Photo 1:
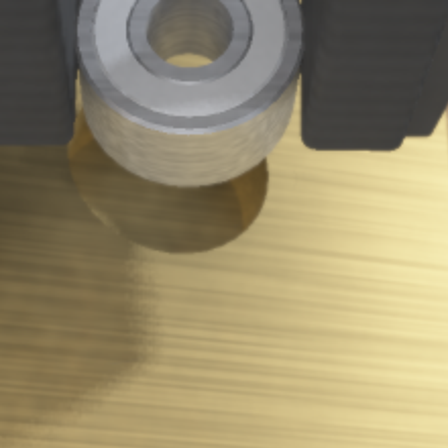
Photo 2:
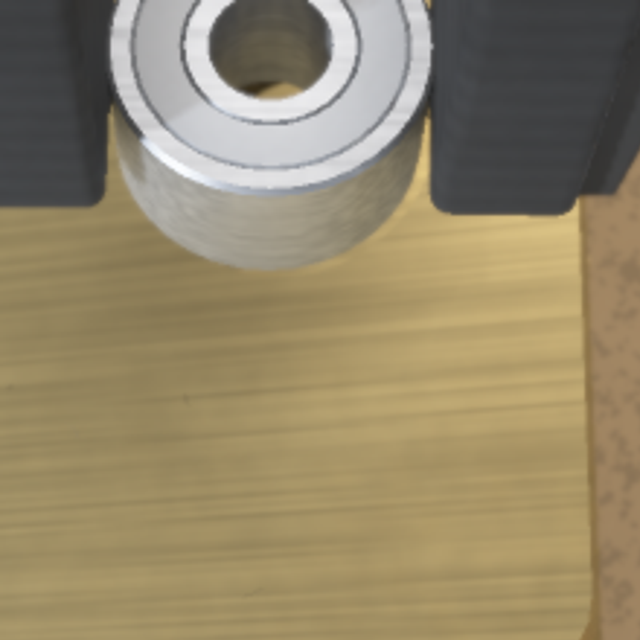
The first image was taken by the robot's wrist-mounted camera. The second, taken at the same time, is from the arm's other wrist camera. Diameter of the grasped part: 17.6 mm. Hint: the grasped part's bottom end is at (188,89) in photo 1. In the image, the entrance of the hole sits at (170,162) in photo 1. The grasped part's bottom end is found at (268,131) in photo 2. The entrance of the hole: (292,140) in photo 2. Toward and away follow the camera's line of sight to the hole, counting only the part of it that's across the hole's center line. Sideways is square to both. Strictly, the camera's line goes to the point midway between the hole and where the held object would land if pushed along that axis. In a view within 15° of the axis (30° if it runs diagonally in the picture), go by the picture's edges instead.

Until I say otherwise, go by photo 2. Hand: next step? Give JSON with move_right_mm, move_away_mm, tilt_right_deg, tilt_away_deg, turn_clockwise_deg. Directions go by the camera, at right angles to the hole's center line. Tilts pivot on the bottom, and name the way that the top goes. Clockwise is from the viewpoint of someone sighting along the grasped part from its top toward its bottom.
{"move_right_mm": 1.1, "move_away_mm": 2.6, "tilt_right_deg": -14, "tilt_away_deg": 1, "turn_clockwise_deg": 0}
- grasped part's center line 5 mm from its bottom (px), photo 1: (189,52)
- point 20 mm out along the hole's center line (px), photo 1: (233,1)
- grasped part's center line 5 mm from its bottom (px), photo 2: (270,79)
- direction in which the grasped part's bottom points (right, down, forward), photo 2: [0.01, 0.24, 0.97]
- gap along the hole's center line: 6 mm
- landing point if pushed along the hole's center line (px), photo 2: (291,182)
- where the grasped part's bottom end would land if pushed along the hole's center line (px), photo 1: (171,134)
